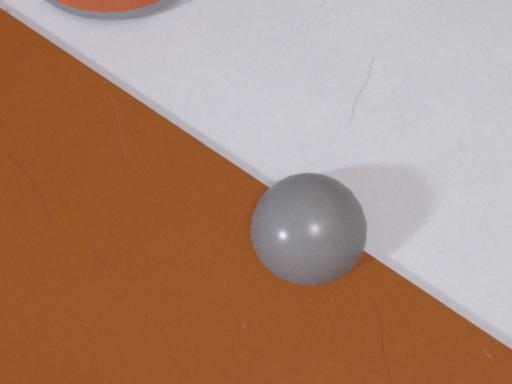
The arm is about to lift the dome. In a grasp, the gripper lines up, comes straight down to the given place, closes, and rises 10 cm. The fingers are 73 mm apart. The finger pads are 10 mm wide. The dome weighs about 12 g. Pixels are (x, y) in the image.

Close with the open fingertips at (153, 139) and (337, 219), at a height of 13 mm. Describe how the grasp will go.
A finger hits the dome on the way in.
